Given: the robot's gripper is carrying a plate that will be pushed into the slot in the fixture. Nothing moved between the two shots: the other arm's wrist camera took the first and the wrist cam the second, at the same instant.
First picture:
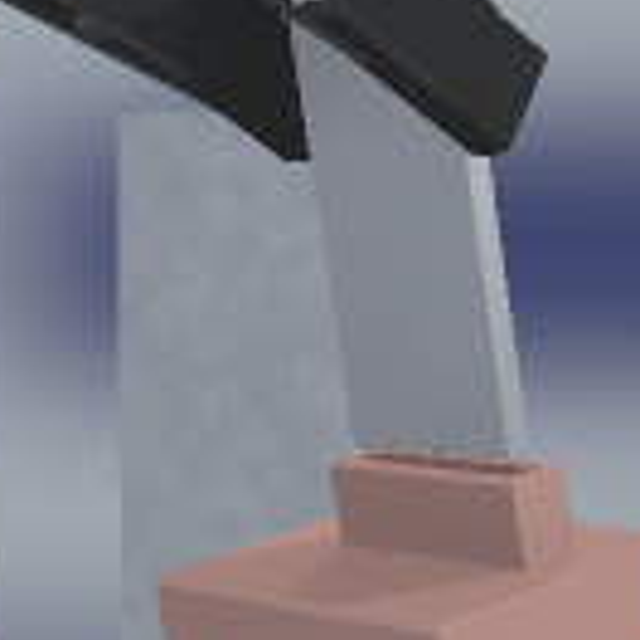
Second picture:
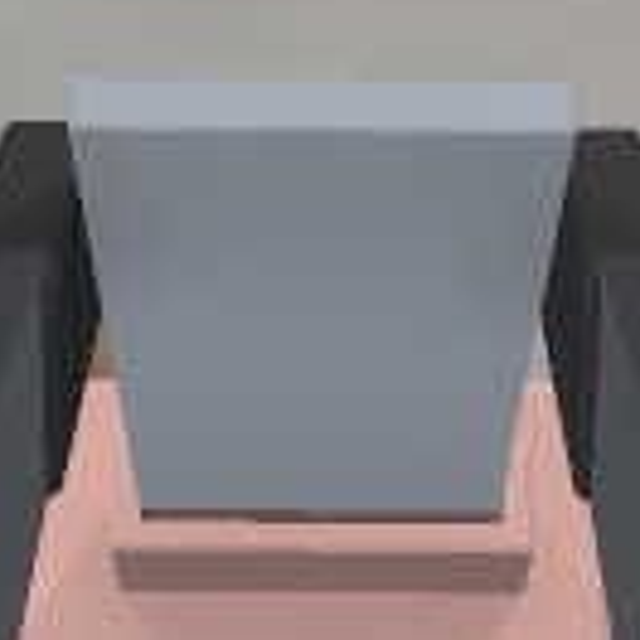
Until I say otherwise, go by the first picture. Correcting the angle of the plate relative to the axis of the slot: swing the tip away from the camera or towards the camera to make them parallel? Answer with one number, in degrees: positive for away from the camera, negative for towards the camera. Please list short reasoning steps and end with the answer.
If it were straight, the plate would be seen about 78° from end-on
It's seen about 78° from end-on
Its back end leans 78 - 78 = 0°
Answer: 0
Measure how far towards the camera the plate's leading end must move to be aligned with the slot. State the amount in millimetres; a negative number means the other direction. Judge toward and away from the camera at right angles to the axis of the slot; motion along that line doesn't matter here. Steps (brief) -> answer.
The first picture: tip at (439, 449), slot at (442, 463)
The second picture: tip at (320, 490), slot at (323, 498)
Let g be the gap along the axis, d the offset away from the first picture's camera, and s the offset to the right in the first picture
s ≈ -0.1 mm
In the first picture it looks 1.5 mm out along the axis: 0.98 g + 0.22 d = 1.5
In the second picture it looks -0.2 mm across the axis (right is positive): -0.76 d + 0.65 s = -0.2
Solving: g = 1.5 mm, d = 0.2 mm
Answer: 0.2
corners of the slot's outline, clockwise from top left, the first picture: (353, 459), (377, 451), (537, 467), (512, 476)
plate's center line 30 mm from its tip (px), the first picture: (399, 180)
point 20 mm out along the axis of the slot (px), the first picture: (416, 285)
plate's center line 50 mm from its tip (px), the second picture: (322, 162)
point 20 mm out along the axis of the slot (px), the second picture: (324, 392)
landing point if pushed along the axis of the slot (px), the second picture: (320, 498)
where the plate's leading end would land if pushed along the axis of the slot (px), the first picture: (441, 463)
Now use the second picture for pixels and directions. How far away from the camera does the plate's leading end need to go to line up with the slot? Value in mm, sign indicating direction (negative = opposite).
0.0
